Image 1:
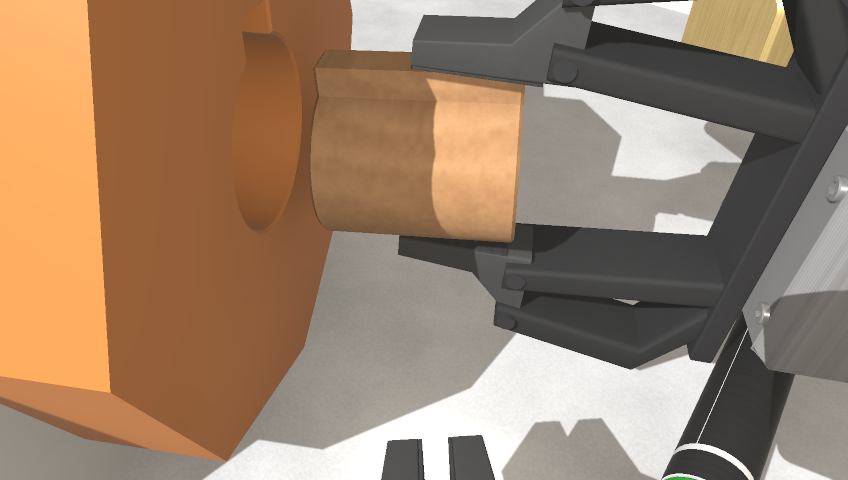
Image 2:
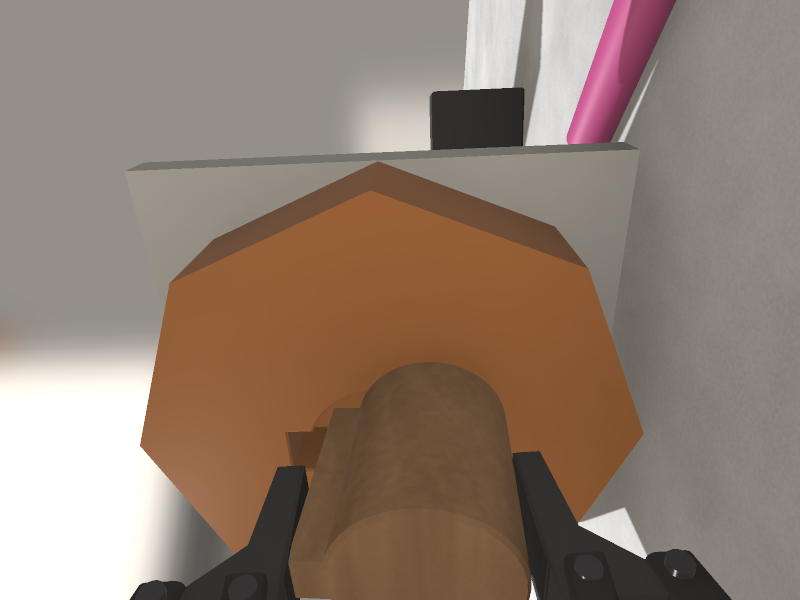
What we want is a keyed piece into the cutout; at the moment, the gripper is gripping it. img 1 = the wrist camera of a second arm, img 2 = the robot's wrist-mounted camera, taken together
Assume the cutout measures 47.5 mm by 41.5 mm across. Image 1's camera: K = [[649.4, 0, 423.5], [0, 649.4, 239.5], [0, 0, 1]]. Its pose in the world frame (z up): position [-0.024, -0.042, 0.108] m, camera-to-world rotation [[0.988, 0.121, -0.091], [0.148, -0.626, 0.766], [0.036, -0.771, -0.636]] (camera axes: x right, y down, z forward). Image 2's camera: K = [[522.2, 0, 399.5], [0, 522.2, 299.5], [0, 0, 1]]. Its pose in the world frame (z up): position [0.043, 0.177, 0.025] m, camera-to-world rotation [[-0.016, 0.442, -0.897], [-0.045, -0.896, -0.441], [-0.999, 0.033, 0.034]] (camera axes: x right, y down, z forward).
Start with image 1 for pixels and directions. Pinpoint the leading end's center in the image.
(330, 154)

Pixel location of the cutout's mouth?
(271, 135)

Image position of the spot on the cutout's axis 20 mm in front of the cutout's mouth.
(363, 145)

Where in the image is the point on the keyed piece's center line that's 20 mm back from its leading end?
(411, 158)

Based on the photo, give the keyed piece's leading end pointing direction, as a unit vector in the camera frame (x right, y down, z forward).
[-0.99, -0.07, 0.13]

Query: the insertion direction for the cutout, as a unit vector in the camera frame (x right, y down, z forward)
[-0.99, -0.12, 0.09]

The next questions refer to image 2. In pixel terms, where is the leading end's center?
(431, 422)

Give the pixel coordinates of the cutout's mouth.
(383, 450)

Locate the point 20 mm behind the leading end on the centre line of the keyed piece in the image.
(429, 480)

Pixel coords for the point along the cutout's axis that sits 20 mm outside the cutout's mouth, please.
(380, 505)

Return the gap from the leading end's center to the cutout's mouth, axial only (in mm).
8.0

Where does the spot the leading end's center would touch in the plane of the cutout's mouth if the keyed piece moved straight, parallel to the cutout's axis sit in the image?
(430, 402)

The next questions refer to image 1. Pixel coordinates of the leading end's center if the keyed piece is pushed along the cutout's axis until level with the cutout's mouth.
(299, 150)

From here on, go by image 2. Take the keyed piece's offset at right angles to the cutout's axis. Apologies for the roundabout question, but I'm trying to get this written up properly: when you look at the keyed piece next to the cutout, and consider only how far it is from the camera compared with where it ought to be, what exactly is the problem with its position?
It's too close to the camera

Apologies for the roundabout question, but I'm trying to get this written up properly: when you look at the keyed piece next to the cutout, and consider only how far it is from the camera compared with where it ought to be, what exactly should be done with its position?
Move it farther from the camera

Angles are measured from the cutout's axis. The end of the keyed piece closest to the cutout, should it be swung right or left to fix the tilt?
It should be swung left.

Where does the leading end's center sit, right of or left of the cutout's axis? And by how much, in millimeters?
12.8 mm right

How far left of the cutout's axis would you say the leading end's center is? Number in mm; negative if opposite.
-12.8

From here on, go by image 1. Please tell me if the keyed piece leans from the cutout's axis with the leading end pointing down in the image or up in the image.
down

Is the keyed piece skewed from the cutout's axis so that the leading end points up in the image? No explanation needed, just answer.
no
